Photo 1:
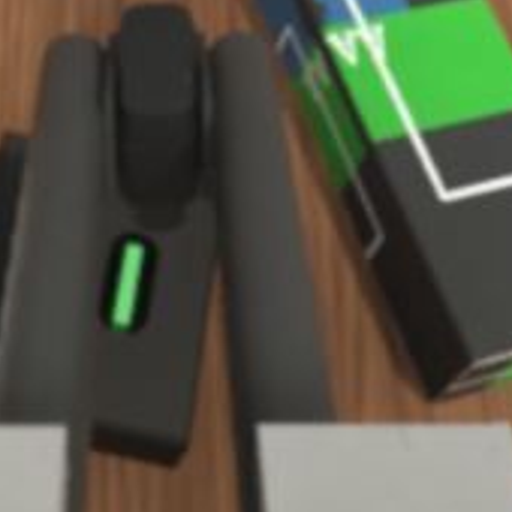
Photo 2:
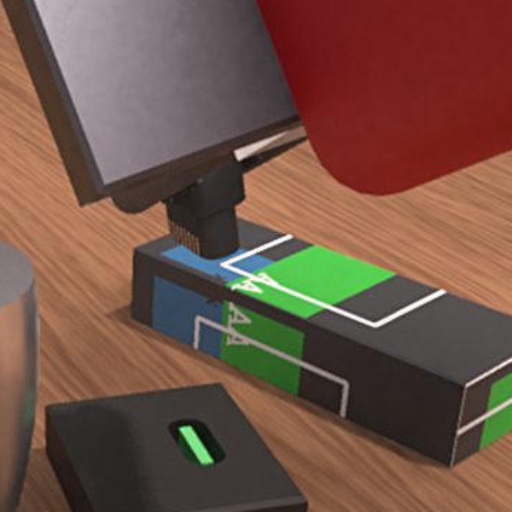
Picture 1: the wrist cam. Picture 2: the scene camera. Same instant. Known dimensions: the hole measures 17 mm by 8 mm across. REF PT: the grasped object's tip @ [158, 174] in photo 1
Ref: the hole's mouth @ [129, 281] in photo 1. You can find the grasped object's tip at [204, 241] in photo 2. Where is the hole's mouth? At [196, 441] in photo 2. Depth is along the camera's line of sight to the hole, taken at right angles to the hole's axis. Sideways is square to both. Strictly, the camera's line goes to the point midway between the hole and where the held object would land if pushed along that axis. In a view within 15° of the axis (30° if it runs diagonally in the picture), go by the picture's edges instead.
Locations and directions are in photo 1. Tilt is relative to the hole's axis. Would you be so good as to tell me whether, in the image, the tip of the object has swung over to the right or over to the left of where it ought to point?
It has swung 10° over to the right.

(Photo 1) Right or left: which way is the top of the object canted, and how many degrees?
Left, 10 degrees

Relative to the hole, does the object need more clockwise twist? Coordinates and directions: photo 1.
Yes.

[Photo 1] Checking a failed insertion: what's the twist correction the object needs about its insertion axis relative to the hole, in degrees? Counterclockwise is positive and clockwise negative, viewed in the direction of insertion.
-10°

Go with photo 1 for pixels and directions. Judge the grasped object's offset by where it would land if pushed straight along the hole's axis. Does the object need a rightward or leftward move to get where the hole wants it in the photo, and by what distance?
Rightward, 1.7 mm

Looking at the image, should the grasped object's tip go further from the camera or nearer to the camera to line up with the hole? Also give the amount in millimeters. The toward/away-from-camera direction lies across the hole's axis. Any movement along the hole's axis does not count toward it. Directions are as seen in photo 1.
Further, 4.8 mm

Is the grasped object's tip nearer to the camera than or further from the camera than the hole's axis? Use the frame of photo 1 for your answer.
Nearer
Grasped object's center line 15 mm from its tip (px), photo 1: [157, 114]
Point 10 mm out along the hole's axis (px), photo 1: [139, 256]
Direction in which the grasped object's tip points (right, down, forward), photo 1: [0.02, 0.61, 0.79]
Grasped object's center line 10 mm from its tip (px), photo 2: [197, 189]
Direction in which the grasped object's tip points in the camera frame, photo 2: [0.22, 0.83, 0.51]
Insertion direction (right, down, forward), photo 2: [0.04, 0.87, 0.50]
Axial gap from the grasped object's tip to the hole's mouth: 44.5 mm
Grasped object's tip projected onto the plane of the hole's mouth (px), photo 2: [191, 454]
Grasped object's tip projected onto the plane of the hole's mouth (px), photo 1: [108, 304]

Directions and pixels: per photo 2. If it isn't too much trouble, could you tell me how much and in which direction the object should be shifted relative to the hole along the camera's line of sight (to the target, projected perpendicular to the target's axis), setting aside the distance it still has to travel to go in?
5.0 mm away from the camera
